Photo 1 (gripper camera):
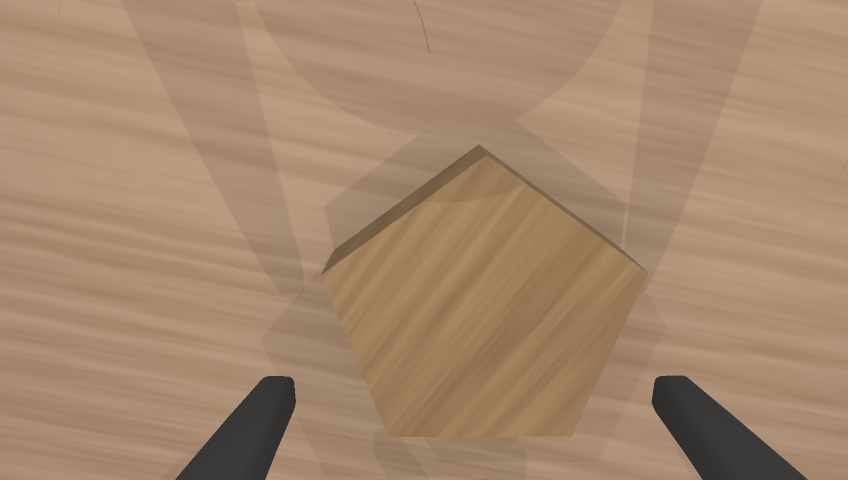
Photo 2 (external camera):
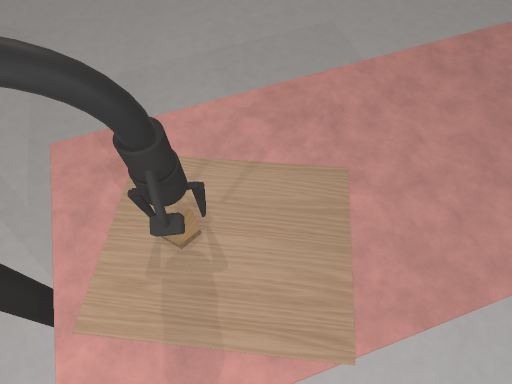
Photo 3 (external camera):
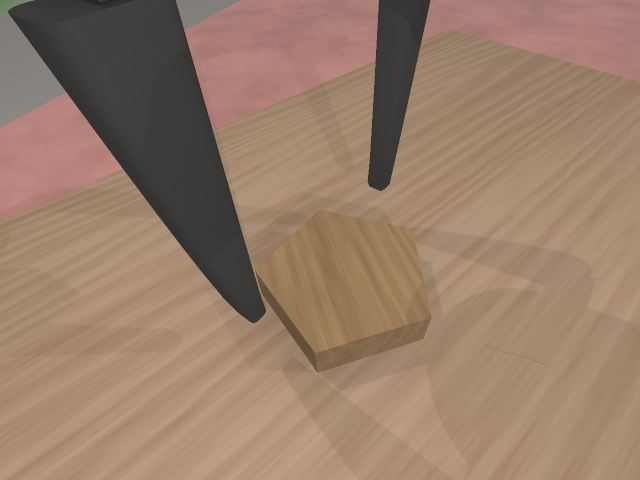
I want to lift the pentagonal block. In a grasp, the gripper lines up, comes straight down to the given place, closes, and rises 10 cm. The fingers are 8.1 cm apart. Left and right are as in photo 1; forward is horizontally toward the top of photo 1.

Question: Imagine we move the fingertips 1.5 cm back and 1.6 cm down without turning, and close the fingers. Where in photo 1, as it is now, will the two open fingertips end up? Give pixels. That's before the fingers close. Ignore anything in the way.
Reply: [312, 404] and [619, 404]

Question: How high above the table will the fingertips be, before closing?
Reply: 1.0 cm

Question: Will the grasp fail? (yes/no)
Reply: no

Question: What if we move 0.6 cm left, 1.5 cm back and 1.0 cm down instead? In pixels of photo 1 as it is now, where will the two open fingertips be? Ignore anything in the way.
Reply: [286, 421] and [607, 421]
